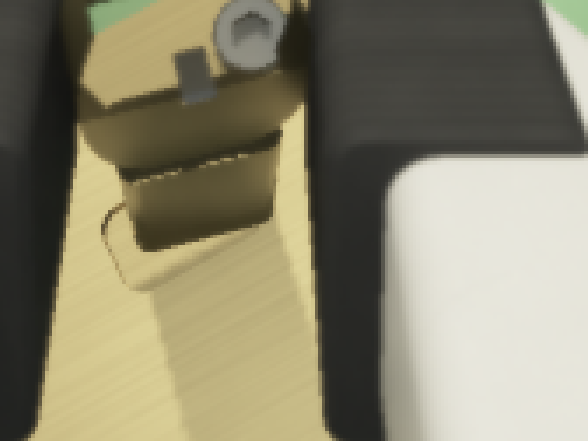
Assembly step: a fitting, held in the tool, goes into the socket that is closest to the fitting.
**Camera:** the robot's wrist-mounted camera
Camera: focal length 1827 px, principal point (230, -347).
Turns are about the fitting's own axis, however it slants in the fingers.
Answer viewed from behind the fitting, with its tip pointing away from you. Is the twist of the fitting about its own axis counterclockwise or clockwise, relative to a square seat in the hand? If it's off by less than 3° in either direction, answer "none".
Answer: Counterclockwise

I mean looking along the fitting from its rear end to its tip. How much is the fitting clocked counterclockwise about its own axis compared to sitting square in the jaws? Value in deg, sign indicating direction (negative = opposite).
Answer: 14

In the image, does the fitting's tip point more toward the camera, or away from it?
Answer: Away

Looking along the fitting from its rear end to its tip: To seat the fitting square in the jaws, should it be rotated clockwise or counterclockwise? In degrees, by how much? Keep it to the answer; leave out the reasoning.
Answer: Clockwise, 14°
